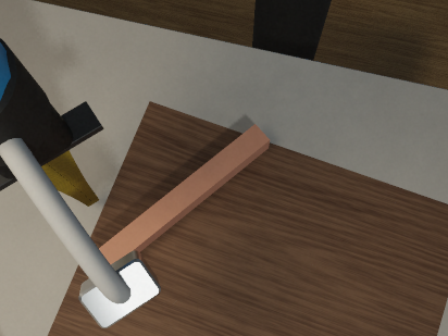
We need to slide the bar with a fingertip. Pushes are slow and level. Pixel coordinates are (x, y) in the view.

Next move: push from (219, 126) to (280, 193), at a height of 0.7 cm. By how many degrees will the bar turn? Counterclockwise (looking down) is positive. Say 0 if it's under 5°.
-32
